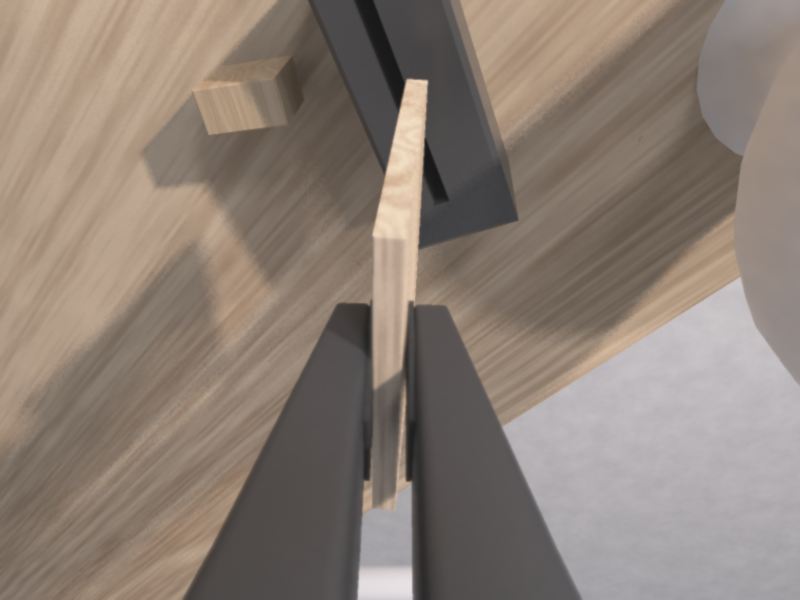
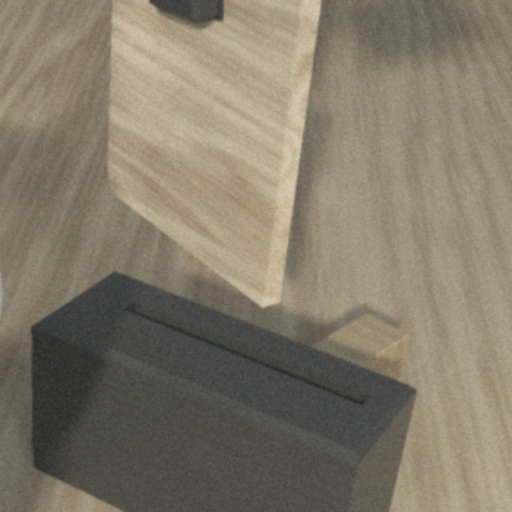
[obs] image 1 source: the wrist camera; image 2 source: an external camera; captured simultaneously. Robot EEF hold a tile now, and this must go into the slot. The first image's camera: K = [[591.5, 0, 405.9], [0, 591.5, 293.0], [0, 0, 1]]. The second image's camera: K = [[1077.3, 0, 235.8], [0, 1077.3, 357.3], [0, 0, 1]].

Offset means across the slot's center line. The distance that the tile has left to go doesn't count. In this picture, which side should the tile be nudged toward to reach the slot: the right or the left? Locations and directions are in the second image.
It should be nudged toward the right.

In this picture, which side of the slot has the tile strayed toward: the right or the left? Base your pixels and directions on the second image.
It has strayed toward the left.

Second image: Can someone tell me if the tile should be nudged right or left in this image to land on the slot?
It should be nudged right.

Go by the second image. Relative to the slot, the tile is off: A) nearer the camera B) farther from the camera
B

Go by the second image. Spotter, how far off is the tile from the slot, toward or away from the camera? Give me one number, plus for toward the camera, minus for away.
-13 mm

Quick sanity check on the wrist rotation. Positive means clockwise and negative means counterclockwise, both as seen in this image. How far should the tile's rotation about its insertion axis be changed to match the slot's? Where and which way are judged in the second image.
-23°

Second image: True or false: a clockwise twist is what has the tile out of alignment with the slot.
True
